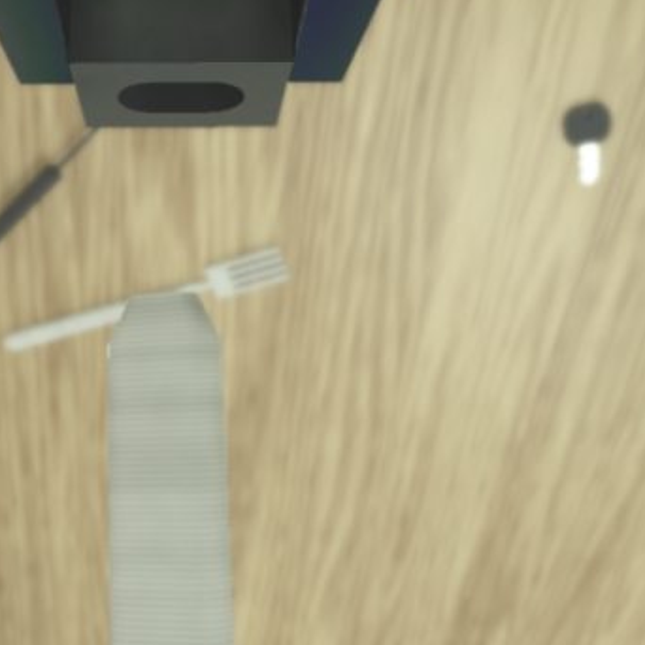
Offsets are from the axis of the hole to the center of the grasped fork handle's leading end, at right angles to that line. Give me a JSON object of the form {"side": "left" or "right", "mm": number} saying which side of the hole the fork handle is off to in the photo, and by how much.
{"side": "left", "mm": 1.7}

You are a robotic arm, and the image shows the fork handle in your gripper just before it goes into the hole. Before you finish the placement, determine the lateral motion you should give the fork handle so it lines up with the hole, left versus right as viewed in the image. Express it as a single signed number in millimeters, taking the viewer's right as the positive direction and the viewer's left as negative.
+1.7 mm

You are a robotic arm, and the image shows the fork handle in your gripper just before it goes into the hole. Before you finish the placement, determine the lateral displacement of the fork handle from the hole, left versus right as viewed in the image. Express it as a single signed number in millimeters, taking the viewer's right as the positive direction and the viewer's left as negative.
-1.7 mm

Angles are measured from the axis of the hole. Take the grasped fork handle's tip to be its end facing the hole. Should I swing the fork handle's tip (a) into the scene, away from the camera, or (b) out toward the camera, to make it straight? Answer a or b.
a

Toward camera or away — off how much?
5.0 mm toward the camera.

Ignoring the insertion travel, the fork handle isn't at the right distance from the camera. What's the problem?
It's too close to the camera.
